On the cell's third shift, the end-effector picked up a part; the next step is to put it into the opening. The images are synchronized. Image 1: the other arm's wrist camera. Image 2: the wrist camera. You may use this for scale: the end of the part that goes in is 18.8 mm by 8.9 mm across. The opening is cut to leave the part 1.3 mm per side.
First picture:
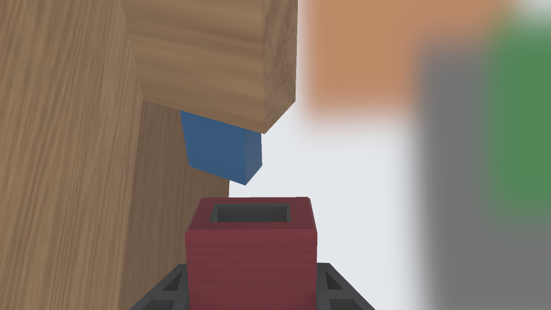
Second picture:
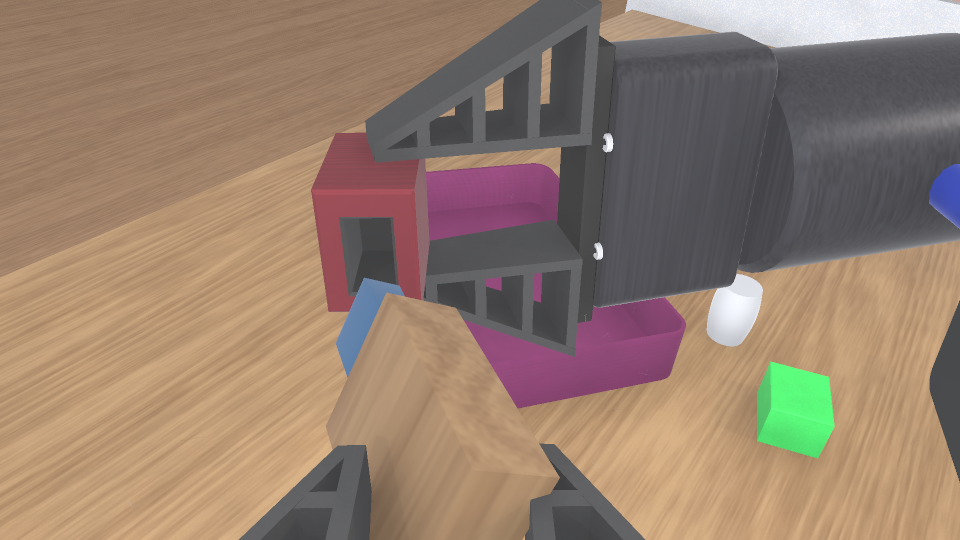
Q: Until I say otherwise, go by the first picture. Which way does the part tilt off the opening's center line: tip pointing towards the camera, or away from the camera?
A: away
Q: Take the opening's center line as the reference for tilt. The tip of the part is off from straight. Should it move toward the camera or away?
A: toward
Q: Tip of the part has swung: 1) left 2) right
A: 2
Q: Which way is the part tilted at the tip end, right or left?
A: Right
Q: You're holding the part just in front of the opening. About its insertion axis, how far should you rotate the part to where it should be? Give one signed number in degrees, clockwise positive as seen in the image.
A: -27°
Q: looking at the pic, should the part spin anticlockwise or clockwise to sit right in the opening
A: anticlockwise
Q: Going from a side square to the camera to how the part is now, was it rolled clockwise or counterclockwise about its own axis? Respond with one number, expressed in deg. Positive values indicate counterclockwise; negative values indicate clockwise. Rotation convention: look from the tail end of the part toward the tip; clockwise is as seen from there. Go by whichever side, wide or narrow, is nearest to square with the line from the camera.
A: -36
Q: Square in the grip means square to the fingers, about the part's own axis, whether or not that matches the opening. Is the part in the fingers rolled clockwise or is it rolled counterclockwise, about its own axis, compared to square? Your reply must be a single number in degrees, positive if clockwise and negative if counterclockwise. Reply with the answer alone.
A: 27
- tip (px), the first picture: (225, 167)
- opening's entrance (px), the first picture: (250, 212)
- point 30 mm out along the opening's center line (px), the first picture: (248, 111)
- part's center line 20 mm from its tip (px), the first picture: (219, 106)
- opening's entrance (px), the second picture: (370, 257)
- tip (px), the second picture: (366, 312)
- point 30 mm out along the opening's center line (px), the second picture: (352, 330)
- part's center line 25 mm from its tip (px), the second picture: (394, 377)
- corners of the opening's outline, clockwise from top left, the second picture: (342, 220), (390, 219), (396, 293), (351, 293)
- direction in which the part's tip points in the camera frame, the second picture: [-0.35, -0.50, 0.79]
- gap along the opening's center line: 14.0 mm
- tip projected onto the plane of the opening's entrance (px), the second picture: (373, 280)
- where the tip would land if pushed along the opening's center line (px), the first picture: (227, 212)
